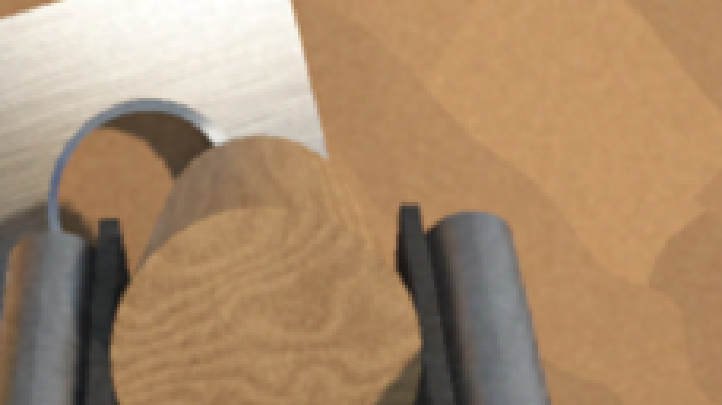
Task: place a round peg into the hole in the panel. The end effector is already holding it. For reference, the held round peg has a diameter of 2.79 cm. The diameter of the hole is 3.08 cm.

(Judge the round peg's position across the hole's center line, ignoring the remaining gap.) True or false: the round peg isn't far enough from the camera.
False
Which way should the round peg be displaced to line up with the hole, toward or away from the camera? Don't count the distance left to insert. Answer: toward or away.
toward
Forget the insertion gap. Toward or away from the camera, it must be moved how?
Toward the camera
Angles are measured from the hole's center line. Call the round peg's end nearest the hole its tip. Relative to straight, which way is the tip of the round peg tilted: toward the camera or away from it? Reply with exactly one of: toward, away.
away
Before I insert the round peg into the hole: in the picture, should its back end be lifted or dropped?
Lifted
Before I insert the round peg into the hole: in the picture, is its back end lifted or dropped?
Dropped
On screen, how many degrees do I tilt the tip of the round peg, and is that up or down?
10.5°, down
